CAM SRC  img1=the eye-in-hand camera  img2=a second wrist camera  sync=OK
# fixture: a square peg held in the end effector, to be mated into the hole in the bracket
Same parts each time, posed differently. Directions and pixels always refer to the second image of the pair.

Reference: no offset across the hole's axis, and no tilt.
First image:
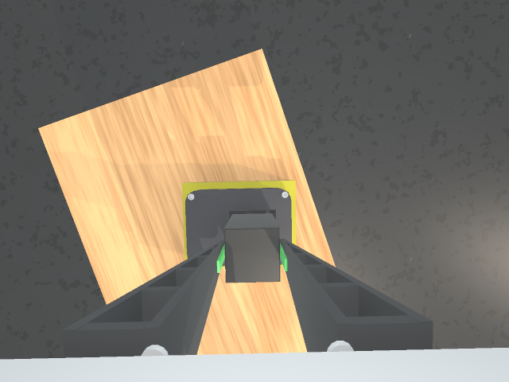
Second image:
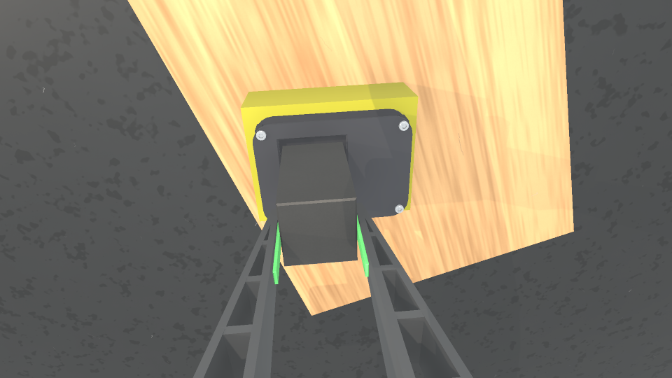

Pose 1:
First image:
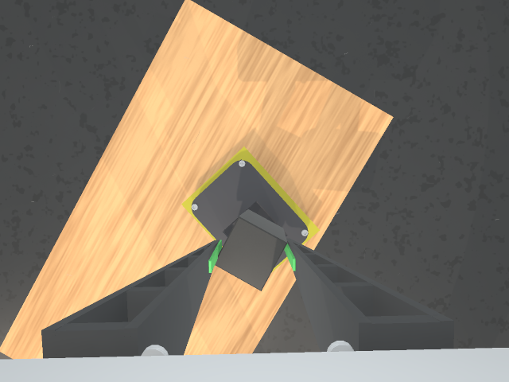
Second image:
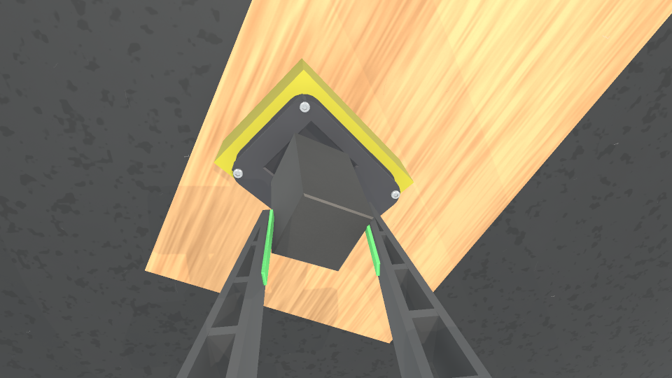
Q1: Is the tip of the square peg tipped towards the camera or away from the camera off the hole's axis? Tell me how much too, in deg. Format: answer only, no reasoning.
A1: Towards, 2.9°
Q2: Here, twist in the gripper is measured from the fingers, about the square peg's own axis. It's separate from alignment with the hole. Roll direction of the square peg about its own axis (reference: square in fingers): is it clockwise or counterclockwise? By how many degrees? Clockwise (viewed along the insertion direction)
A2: Clockwise, 29.4°
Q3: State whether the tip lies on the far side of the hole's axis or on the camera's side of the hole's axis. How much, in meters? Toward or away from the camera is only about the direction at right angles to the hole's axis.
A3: Camera's side, 0.001 m
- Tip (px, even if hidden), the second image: (309, 167)
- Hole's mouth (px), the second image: (311, 166)
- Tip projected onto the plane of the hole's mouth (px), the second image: (308, 164)
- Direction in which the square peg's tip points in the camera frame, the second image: [-0.14, -0.52, 0.84]

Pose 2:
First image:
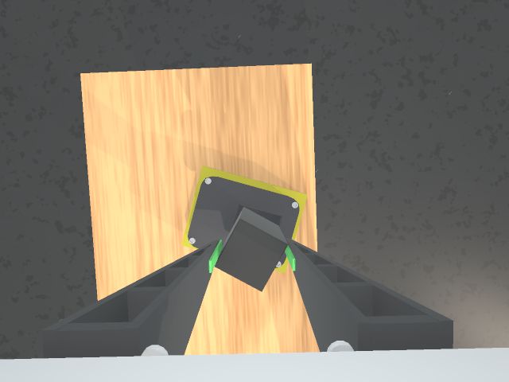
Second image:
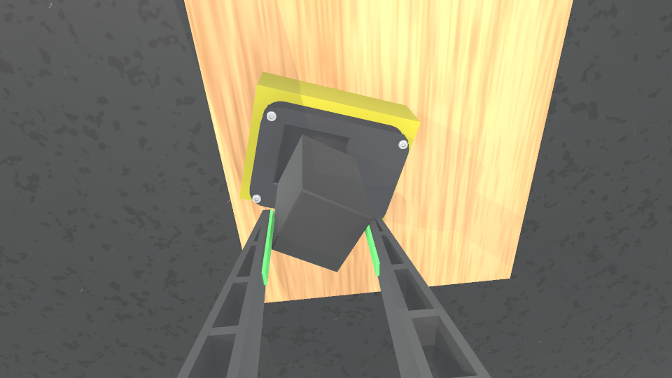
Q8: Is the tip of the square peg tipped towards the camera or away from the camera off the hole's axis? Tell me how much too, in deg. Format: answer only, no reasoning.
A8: 0.0°
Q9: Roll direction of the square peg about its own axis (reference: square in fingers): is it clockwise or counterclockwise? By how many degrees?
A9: Clockwise, 29.9°
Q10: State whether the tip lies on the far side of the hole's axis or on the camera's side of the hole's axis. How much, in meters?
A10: Far side, 0.001 m
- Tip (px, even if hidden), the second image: (316, 170)
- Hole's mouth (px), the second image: (310, 161)
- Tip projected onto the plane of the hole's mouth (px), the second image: (315, 162)
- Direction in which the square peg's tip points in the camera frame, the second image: [-0.07, -0.48, 0.88]

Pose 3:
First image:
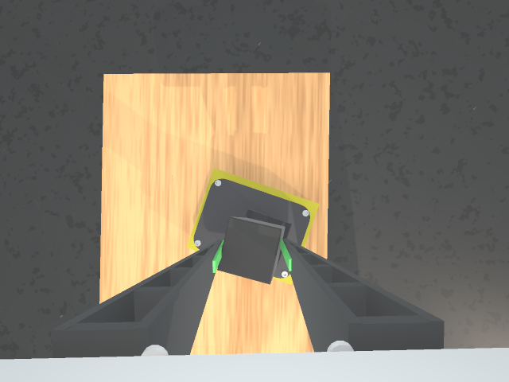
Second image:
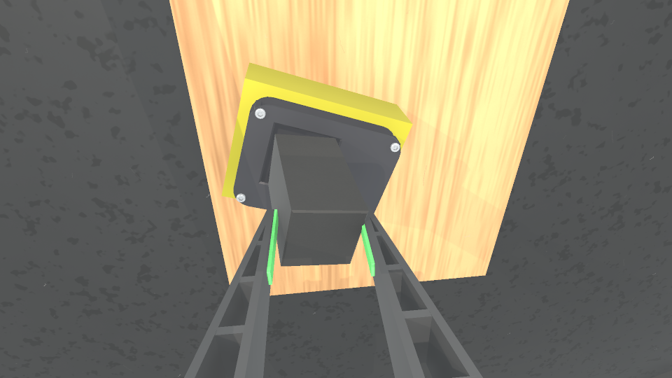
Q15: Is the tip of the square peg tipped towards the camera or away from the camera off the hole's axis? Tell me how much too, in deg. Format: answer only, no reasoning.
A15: Towards, 6.7°
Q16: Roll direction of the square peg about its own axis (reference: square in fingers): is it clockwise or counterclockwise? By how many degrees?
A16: Clockwise, 14.1°
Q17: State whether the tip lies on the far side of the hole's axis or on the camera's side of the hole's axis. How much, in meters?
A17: Camera's side, 0.003 m
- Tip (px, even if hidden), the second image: (300, 161)
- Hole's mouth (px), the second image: (299, 161)
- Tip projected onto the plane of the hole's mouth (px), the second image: (300, 157)
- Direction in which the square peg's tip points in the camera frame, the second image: [-0.22, -0.60, 0.77]

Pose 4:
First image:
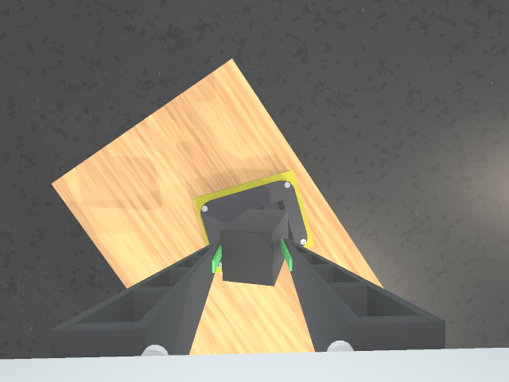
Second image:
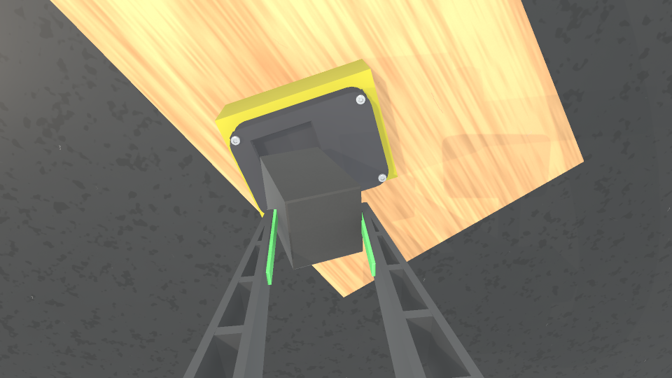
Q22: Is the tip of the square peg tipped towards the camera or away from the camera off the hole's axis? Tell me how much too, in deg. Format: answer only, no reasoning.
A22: Away, 7.2°
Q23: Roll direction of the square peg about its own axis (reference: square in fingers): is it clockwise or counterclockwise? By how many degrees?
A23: Counterclockwise, 0.7°
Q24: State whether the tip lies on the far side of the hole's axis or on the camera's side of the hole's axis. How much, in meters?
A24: Far side, 0.002 m
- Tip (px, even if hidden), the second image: (292, 178)
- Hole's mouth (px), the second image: (292, 159)
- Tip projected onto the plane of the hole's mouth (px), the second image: (293, 162)
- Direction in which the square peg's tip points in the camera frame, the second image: [-0.33, -0.36, 0.87]
